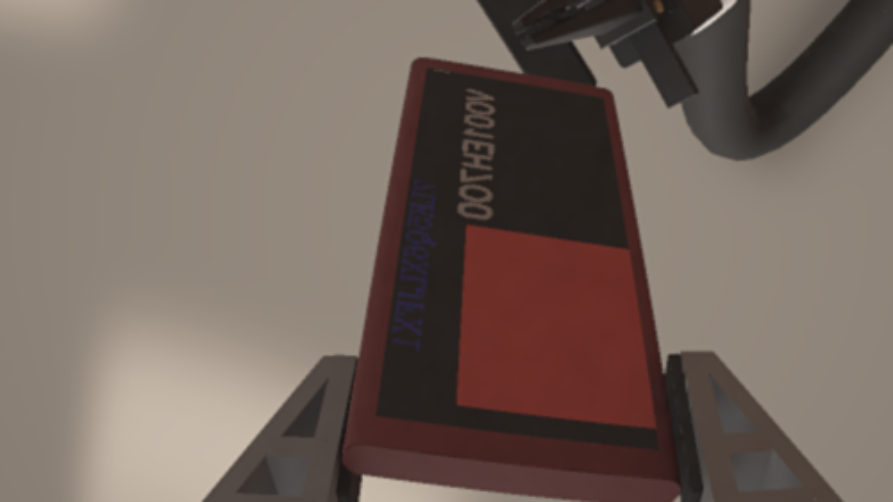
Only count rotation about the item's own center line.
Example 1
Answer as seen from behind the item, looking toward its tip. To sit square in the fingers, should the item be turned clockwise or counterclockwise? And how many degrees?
12° counterclockwise

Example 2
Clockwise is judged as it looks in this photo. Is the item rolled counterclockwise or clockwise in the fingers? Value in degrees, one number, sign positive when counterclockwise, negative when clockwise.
-12

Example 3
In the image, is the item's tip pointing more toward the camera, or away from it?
Away
